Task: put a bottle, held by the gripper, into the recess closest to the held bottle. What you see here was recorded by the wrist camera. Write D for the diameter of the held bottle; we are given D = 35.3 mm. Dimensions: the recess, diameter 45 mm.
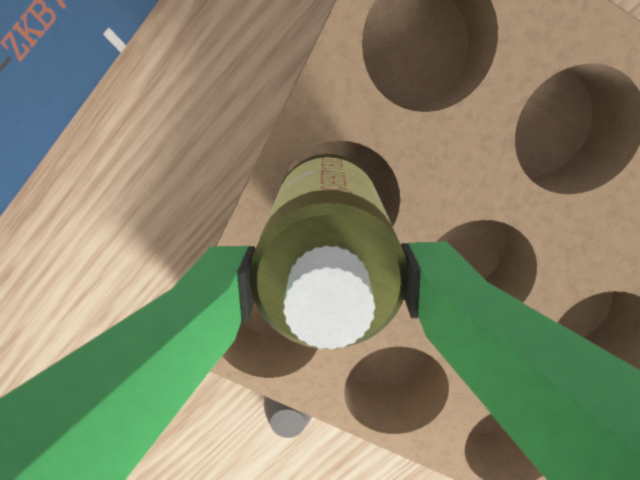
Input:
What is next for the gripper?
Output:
Move the bottle 0.46 cm to the right. Then slide it straight in.
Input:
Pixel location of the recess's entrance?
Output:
(339,202)
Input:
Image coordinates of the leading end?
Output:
(327,201)
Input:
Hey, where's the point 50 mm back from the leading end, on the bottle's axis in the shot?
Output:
(328,247)
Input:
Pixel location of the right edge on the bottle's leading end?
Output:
(369,201)
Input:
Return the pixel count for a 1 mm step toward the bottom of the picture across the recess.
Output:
2.6
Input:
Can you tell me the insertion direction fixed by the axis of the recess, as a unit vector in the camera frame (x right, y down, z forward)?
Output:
[0.01, -0.33, 0.95]
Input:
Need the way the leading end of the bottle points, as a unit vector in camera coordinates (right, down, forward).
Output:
[0.01, -0.33, 0.95]
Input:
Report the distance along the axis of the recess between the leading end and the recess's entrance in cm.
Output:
Hard to tell from nearly end-on: roughly 0.00 to 0.40 cm. A side view would help.
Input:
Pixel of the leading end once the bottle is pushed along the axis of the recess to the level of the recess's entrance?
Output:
(327,200)
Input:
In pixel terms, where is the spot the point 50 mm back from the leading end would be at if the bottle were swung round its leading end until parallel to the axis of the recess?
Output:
(328,247)
